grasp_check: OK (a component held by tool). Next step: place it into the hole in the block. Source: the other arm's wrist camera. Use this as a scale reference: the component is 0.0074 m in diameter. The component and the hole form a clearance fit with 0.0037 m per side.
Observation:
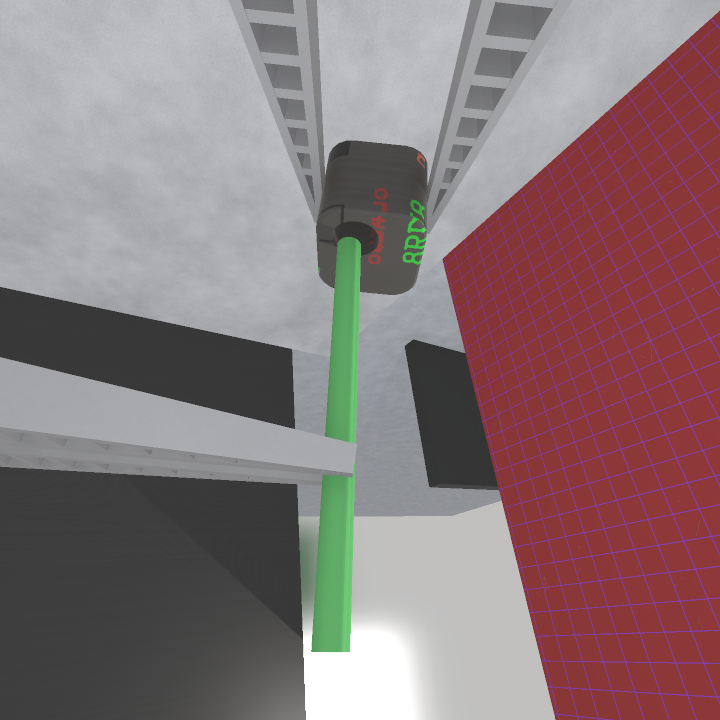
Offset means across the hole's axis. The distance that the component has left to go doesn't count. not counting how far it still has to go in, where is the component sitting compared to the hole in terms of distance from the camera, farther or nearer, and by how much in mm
farther, 2.1 mm

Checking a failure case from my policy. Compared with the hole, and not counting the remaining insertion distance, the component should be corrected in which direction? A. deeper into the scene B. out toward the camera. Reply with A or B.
B

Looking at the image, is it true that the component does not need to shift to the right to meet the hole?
No

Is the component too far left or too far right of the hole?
left

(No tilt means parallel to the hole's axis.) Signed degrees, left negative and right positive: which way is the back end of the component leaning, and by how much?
+3.4°

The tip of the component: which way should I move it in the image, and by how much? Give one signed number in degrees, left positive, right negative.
-3.4°

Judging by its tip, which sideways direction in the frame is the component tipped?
Left

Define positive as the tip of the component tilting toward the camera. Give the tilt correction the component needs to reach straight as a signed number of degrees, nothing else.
2.4

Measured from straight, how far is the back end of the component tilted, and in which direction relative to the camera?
2.4°, toward the camera
